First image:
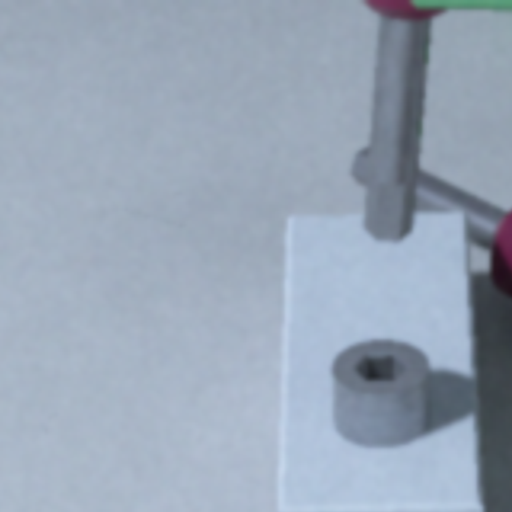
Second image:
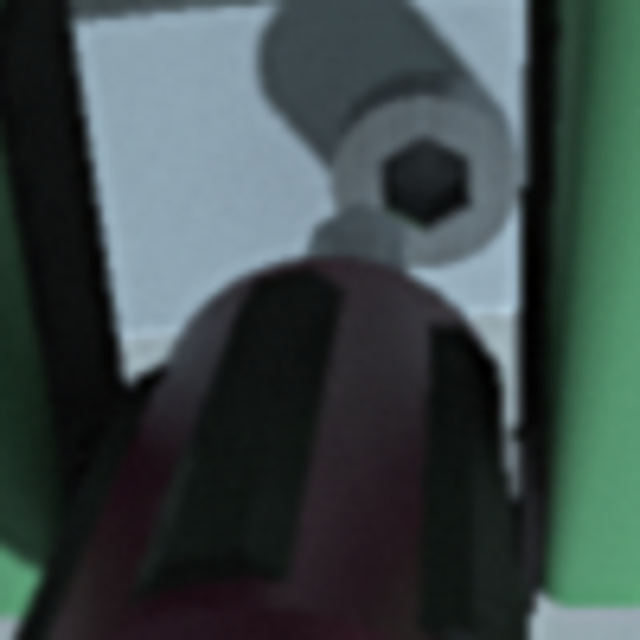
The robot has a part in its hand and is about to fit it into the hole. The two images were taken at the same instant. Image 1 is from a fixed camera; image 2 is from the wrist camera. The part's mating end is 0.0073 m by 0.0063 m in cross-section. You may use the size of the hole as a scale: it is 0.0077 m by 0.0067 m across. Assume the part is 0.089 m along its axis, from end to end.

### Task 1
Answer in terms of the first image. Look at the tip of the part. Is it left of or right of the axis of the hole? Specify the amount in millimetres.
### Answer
1.4 mm right
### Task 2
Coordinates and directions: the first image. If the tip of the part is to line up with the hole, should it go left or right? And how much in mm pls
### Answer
1.4 mm left
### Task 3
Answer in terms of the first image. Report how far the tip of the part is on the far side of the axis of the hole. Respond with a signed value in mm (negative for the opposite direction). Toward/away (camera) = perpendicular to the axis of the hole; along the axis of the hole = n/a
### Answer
+4.0
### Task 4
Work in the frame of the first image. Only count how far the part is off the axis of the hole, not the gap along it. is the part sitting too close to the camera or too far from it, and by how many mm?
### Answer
too far from the camera, 4.0 mm
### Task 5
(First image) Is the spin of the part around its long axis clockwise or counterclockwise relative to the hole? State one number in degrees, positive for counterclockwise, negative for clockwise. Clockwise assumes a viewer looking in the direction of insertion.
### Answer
-3
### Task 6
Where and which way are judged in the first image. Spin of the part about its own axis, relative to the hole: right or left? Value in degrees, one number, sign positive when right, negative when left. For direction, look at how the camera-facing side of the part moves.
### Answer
-3
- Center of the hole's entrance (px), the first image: (380, 366)
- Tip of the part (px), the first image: (387, 231)
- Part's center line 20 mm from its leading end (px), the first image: (397, 109)
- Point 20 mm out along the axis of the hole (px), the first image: (378, 250)
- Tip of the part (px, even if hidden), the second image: (360, 249)
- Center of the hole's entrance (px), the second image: (424, 183)
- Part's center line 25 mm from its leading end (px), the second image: (343, 344)
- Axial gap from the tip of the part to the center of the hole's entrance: 20.7 mm
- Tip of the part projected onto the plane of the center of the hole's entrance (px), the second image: (372, 169)
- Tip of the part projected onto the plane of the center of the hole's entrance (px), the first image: (390, 351)
